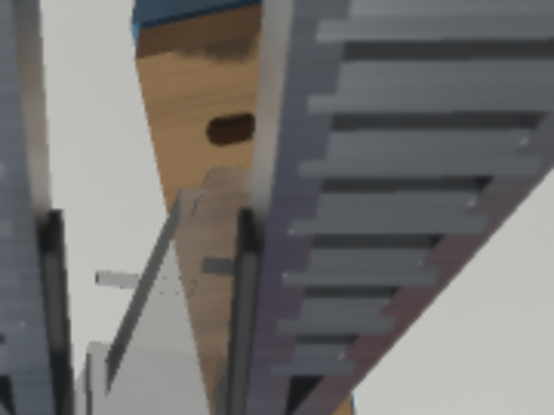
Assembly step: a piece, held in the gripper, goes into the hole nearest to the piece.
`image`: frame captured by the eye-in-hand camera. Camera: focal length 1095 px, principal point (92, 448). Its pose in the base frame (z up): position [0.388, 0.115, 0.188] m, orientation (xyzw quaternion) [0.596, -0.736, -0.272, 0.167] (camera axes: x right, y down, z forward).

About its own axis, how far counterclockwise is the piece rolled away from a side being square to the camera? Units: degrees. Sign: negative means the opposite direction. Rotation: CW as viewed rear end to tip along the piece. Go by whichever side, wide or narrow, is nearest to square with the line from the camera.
15
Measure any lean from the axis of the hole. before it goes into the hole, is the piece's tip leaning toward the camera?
yes
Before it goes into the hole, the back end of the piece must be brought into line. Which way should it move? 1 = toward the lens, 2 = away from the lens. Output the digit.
1
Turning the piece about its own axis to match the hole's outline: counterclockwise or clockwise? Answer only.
Counterclockwise
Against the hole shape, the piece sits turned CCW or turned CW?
CW
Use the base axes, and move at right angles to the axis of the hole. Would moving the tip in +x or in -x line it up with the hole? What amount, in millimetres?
4 mm -x
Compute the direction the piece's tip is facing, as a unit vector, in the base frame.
[0.02, -0.19, -0.98]
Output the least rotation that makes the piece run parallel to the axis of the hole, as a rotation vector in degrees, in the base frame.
[11, 1, 0]
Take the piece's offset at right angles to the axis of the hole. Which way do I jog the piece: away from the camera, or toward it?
away
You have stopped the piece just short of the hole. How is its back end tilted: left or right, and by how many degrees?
Left, 11°
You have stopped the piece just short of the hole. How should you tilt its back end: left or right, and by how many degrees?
Right, 11°
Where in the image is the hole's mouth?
(232, 129)
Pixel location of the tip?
(233, 180)
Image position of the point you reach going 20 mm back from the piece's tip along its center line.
(201, 267)
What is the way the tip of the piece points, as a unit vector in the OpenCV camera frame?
[0.26, -0.63, 0.73]
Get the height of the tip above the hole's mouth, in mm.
27
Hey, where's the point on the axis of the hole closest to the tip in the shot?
(237, 212)
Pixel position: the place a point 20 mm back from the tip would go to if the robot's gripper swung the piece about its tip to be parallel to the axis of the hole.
(237, 259)
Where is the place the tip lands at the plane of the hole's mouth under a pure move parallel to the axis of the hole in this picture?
(228, 99)
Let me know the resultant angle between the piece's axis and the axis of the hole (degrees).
11
